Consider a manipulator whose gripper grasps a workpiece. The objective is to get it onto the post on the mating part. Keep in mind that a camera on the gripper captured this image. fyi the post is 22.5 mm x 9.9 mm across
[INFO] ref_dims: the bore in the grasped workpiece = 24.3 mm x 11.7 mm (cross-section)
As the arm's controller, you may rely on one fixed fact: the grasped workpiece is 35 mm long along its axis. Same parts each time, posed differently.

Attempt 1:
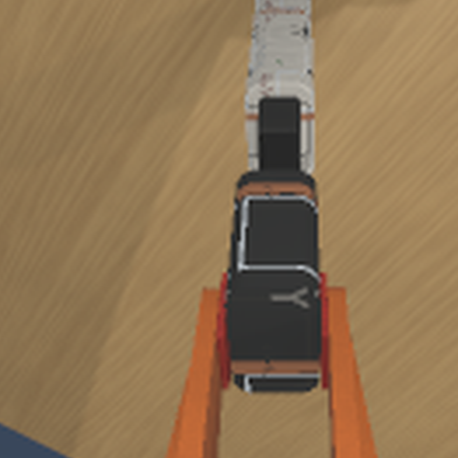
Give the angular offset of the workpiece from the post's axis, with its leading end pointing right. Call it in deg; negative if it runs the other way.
0
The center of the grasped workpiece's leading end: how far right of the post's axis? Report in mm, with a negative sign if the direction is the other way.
0
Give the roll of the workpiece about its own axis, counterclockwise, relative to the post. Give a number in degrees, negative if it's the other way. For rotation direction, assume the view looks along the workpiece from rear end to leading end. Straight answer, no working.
0
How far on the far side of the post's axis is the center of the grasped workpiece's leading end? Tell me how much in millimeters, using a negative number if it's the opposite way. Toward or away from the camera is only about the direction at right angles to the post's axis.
0
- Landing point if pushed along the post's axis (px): (279, 167)

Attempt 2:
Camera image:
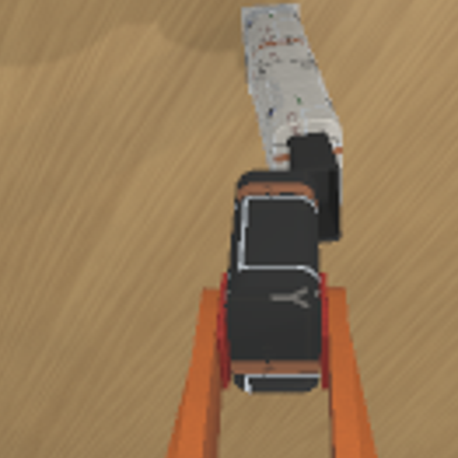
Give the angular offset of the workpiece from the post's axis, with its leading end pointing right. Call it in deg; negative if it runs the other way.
9
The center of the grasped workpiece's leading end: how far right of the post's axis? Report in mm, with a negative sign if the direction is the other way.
-10
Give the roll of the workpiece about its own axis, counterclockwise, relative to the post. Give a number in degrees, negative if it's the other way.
-2
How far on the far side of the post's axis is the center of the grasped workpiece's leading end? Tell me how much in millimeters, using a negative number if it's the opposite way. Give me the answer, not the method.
-7
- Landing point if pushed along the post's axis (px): (270, 192)

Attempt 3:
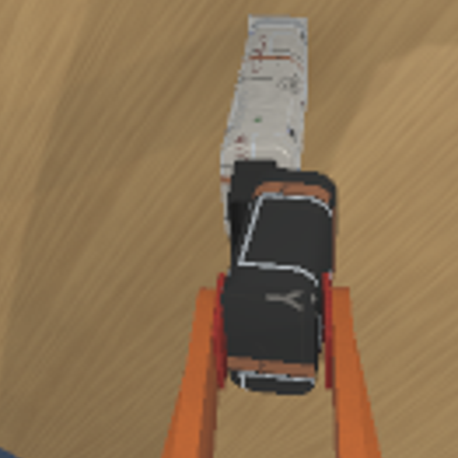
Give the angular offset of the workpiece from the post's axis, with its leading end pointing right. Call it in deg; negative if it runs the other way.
6
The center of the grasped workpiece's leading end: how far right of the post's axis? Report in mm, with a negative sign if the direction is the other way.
9
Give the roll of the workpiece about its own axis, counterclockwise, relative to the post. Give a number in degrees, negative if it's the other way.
0
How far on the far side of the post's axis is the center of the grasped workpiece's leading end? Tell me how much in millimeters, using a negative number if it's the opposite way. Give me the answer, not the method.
-6
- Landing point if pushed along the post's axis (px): (298, 222)

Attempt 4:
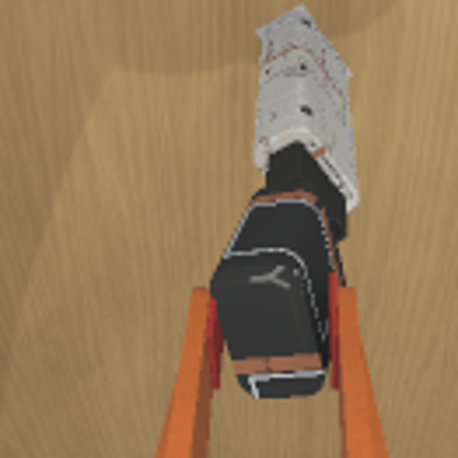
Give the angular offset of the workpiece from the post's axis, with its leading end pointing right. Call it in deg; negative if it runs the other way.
9
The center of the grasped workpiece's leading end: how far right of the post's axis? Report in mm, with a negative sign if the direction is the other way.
-2
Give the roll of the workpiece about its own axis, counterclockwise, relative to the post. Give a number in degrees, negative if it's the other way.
-19
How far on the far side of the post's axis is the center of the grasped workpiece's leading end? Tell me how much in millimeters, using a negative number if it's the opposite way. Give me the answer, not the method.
-4
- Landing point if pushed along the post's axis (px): (298, 202)
